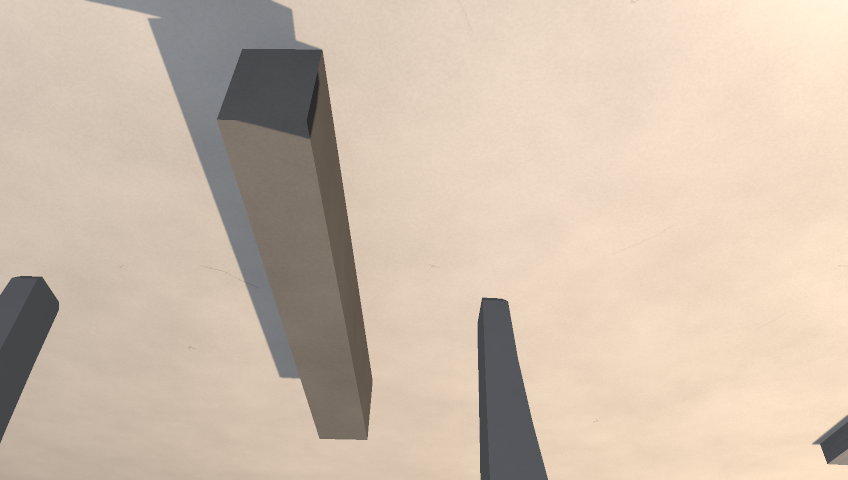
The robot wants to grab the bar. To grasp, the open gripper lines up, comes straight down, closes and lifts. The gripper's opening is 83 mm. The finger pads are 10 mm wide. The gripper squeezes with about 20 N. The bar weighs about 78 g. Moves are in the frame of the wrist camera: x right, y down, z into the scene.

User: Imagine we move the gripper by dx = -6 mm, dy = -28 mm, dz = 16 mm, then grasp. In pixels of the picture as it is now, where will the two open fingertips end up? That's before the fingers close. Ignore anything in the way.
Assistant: (67, 155) and (447, 174)

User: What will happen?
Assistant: The fingers miss it, and close on air.

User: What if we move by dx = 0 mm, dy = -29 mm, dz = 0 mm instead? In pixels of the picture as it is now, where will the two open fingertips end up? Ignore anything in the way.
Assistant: (51, 140) and (479, 162)

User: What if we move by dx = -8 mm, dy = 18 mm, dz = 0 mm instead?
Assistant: (10, 383) and (439, 402)
